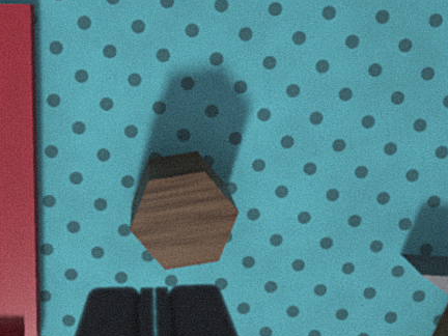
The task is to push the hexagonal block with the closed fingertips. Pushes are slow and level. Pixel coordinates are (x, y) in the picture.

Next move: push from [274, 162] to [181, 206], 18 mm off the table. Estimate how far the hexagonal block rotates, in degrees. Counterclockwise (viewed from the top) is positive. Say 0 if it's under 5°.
0
